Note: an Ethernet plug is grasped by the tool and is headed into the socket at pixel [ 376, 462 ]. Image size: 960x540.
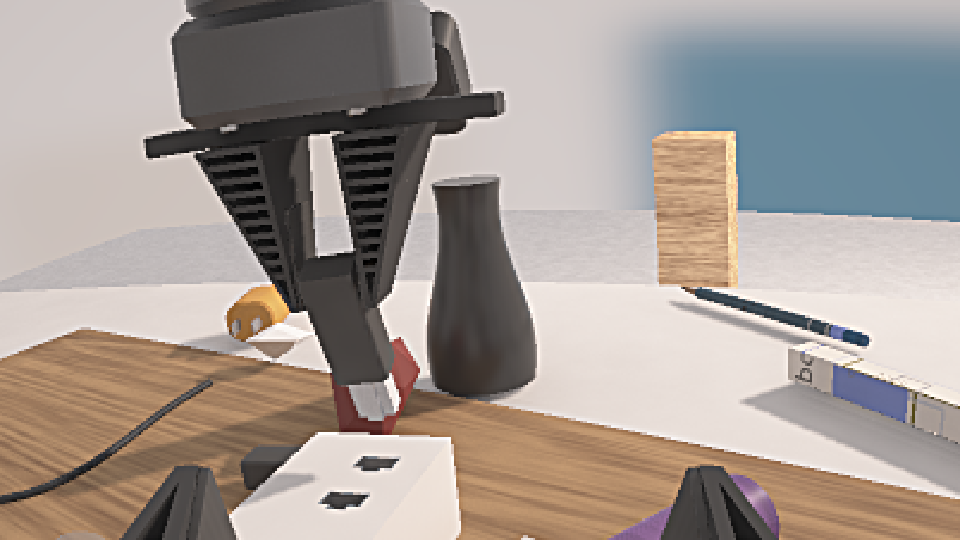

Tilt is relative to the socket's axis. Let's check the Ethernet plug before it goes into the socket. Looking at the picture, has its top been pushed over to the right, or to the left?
Left
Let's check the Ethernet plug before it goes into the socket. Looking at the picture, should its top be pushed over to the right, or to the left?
Right
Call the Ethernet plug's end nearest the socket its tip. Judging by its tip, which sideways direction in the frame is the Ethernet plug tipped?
Right
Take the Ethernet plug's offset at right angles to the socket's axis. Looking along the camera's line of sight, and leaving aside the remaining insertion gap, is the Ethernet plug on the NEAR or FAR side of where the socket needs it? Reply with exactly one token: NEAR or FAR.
FAR
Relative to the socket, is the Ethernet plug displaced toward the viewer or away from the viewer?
Away from the viewer
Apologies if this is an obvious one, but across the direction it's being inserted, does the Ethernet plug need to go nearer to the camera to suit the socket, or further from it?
nearer
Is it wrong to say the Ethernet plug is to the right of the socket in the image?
No
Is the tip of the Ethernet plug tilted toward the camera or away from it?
away
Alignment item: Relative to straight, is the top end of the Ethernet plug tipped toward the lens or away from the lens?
The top end is tipped 18° toward the lens.
